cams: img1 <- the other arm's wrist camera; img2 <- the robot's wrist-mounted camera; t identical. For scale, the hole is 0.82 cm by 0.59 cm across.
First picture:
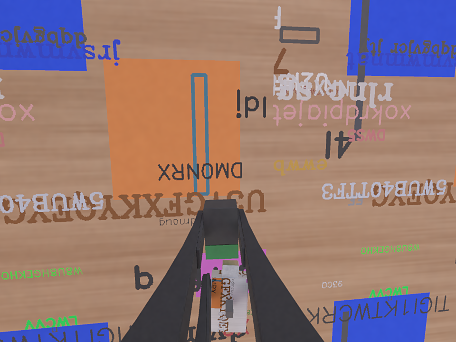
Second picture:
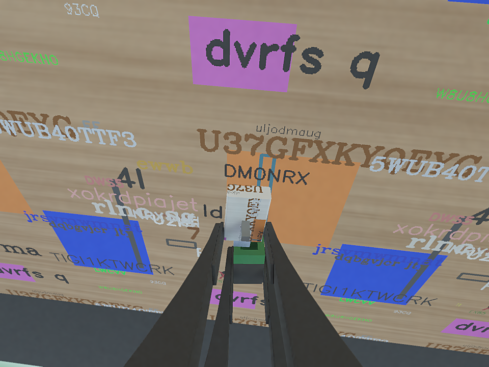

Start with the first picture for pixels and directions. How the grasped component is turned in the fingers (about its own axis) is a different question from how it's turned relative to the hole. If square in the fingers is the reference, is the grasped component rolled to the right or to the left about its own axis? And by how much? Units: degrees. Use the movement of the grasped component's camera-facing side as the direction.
0 degrees

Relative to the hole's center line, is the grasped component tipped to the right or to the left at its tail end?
Left

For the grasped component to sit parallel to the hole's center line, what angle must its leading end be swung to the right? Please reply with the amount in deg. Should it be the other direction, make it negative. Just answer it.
-4

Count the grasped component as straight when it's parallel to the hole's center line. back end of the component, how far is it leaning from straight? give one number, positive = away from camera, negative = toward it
-3°

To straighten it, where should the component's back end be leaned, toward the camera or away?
It should be leaned away from the camera.

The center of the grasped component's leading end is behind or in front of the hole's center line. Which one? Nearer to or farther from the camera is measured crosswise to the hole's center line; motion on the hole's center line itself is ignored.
In front

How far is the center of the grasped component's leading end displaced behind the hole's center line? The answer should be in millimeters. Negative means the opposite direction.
-2.1
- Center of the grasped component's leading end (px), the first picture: (230, 262)
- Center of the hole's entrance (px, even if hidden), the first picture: (222, 252)
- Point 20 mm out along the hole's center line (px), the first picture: (223, 290)
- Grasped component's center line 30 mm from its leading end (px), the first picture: (227, 321)
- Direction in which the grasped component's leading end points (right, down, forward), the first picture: [0.05, -0.99, -0.15]
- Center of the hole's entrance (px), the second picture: (249, 244)
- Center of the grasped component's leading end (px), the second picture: (241, 242)
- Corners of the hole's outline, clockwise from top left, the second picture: (240, 239), (257, 240), (257, 249), (240, 249)
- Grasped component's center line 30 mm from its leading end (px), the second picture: (248, 196)
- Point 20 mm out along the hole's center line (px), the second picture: (250, 215)
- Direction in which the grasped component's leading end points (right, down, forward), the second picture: [-0.10, 0.74, 0.66]
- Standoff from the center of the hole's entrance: 4.2 mm
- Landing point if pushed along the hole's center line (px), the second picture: (241, 248)
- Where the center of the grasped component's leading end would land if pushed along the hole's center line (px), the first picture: (230, 254)

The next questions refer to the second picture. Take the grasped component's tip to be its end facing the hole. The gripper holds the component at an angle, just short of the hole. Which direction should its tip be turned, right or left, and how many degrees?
Right, 5 degrees

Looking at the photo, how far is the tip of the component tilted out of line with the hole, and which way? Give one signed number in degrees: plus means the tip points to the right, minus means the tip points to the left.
-5°
